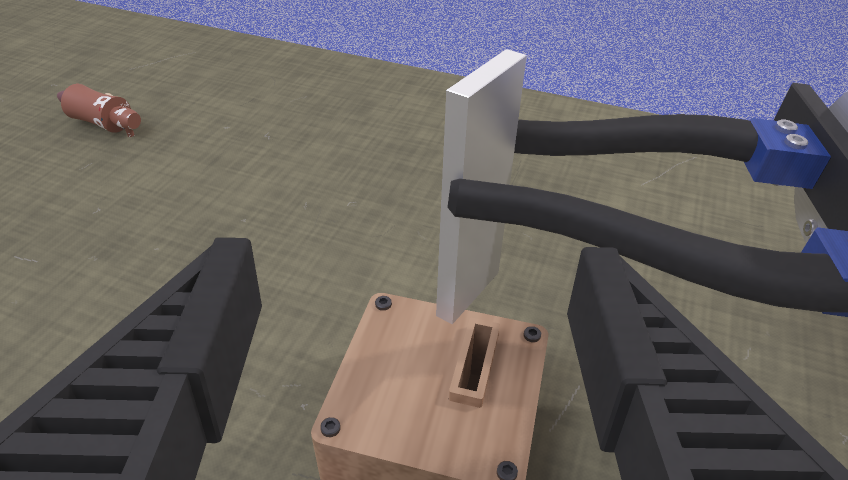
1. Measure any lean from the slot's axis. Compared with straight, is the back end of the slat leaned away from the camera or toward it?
Away from the camera

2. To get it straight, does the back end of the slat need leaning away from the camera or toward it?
Toward the camera

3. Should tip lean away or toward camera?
away

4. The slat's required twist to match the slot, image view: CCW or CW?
CCW

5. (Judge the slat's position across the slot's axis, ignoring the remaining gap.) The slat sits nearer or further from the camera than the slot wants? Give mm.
Further, 1.6 mm.

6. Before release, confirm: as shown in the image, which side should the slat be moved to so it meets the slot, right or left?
Right

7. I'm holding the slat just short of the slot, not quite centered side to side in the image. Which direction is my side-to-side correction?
Rightward.

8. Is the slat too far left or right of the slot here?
left

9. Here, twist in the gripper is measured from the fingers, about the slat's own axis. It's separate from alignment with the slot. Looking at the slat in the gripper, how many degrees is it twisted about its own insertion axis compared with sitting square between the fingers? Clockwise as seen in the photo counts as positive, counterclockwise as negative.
28.9°
